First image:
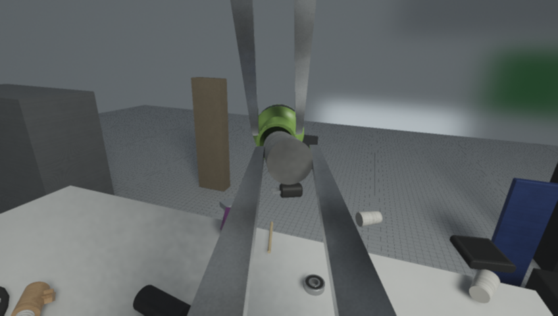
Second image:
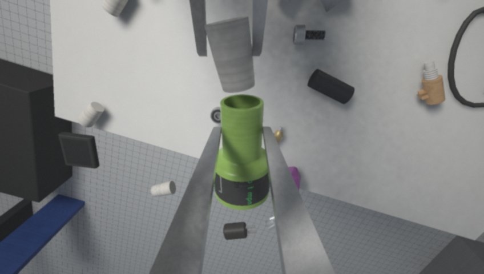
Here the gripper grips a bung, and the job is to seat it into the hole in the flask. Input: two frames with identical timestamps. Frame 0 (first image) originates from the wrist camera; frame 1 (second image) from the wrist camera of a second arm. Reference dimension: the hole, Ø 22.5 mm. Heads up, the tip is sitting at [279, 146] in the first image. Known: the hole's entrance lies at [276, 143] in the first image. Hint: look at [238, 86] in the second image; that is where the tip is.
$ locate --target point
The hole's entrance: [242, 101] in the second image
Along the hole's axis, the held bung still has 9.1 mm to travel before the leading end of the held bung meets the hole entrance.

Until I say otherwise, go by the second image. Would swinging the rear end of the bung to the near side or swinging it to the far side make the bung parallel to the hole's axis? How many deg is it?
Near side, 1°

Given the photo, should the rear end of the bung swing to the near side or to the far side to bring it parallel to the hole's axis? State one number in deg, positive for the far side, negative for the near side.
-1

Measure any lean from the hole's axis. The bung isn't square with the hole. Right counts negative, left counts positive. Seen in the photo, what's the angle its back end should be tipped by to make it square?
-10°

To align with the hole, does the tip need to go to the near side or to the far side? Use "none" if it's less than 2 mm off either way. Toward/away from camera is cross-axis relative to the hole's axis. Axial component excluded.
none
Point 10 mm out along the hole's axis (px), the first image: [276, 146]
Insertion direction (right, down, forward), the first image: [0.02, -0.26, 0.97]
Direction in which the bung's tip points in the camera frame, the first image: [-0.15, -0.26, 0.95]
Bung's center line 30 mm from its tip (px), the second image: [228, 32]
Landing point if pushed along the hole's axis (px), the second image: [238, 101]
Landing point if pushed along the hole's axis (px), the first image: [279, 143]

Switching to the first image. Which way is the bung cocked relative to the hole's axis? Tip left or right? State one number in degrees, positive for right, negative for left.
-10
